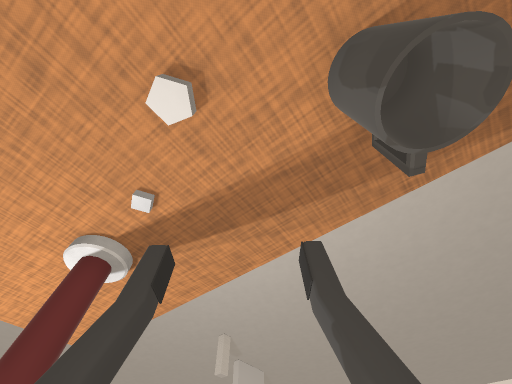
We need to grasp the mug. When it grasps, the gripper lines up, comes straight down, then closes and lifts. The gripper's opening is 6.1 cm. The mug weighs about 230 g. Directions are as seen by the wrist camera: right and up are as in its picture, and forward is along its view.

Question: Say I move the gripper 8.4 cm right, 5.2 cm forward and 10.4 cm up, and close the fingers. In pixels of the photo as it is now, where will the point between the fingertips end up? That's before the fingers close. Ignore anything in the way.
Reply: (359, 87)

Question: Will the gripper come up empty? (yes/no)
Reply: no
